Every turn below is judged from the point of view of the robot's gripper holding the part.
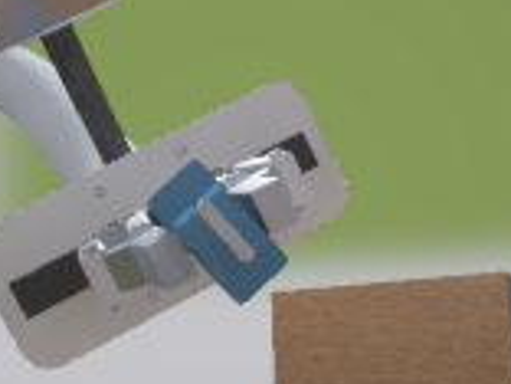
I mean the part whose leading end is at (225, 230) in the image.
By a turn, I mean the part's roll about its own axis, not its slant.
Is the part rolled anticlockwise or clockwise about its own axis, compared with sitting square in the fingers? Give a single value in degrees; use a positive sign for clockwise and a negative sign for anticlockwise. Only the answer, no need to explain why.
15
